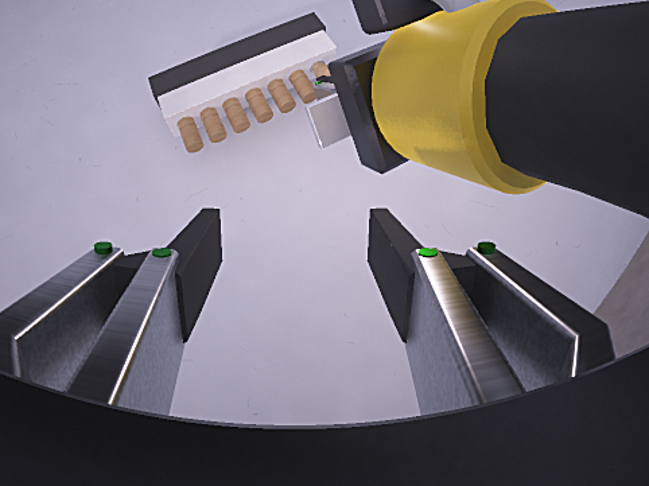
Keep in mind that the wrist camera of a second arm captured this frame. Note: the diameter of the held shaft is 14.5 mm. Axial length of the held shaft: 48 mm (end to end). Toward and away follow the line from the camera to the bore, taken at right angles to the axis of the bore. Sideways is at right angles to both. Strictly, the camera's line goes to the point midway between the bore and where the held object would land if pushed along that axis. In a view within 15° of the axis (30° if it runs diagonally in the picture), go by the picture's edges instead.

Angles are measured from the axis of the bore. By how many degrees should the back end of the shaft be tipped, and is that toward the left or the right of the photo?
10°, toward the left.
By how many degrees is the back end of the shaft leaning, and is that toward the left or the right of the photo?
10°, toward the right.
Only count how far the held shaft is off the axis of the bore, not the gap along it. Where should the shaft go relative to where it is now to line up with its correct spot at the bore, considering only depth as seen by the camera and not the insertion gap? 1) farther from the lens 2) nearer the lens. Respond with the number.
1
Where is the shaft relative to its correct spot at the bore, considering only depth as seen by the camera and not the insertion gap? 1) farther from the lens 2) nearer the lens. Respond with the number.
2
